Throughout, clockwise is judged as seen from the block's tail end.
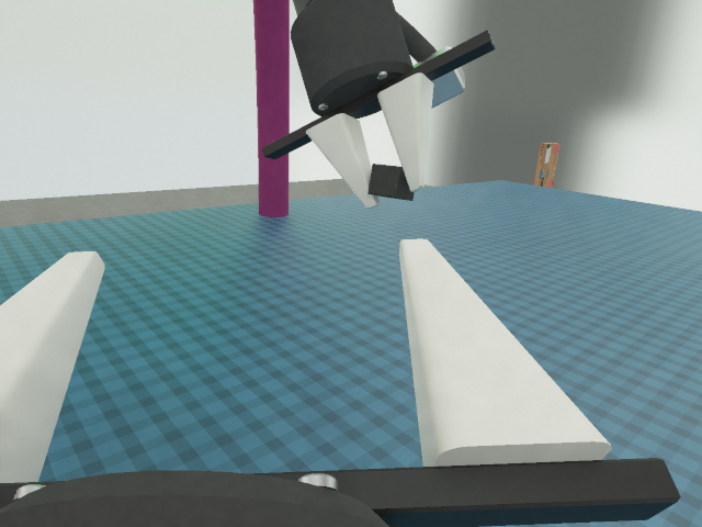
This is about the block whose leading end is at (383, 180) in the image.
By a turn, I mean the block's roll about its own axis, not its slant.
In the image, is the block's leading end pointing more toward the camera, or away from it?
toward
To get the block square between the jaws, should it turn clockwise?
yes
